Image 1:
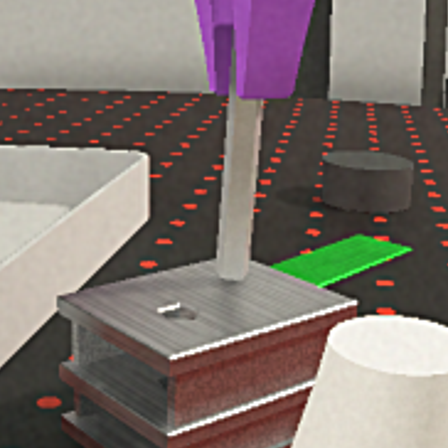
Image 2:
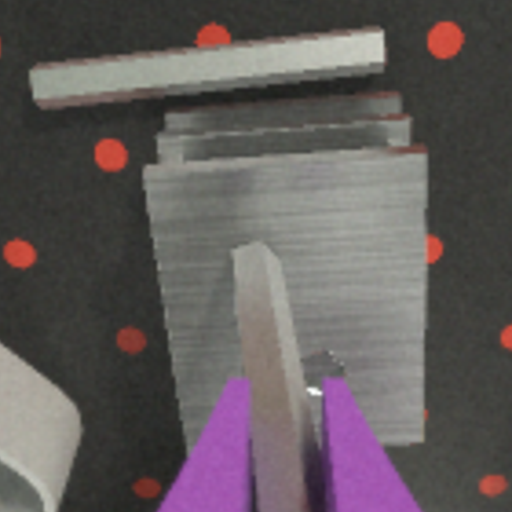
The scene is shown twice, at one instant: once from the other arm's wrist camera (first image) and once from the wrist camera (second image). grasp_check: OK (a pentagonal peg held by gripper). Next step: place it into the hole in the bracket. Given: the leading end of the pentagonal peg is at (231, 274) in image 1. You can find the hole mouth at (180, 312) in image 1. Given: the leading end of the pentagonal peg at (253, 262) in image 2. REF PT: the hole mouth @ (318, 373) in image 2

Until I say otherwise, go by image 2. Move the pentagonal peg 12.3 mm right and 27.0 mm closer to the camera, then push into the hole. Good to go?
Not yet. That move goes the wrong way. Tilt the pentagonal peg's back end 5° left, pivoting on its leading end. Roll it 4° counterclockwise, as seen from its back end. Move the pentagonal peg 12.3 mm right and 27.0 mm farther from the camera. Then push it straight in.
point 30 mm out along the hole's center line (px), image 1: (181, 201)
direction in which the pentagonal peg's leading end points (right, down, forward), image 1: [-0.03, 0.90, 0.44]
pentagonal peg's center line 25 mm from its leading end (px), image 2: (263, 328)
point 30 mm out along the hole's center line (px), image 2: (326, 467)
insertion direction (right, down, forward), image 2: [0.00, -0.50, 0.87]
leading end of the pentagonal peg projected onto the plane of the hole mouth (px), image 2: (253, 257)
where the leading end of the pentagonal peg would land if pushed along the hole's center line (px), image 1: (231, 281)

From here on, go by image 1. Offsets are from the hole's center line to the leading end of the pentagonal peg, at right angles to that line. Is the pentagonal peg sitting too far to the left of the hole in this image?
No

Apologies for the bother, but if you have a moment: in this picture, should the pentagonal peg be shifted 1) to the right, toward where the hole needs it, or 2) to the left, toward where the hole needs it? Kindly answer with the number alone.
2
